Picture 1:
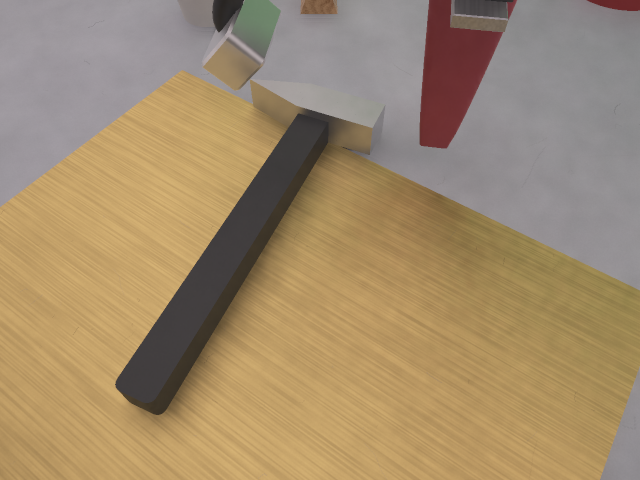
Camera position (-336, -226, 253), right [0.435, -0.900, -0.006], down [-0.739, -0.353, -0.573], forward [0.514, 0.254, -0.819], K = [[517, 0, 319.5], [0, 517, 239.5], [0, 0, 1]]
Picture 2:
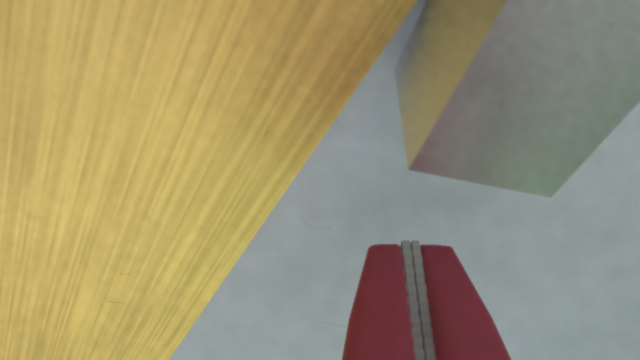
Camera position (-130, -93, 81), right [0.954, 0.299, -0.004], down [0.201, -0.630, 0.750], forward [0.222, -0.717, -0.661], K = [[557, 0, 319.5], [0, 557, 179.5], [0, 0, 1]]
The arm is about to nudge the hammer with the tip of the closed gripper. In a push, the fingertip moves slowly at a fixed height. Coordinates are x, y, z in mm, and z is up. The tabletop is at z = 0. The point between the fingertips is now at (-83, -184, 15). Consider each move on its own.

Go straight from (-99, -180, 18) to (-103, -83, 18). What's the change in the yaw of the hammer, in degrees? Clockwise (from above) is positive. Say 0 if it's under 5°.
-26

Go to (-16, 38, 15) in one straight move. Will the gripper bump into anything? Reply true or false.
true

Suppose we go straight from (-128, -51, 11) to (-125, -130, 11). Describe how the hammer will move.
It slides, and turns counterclockwise by about 45° (seen from above).

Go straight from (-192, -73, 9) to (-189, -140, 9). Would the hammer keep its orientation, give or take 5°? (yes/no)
no

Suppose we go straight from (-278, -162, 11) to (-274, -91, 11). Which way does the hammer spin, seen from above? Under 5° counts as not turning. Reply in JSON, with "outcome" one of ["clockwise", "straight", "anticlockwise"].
{"outcome": "clockwise"}
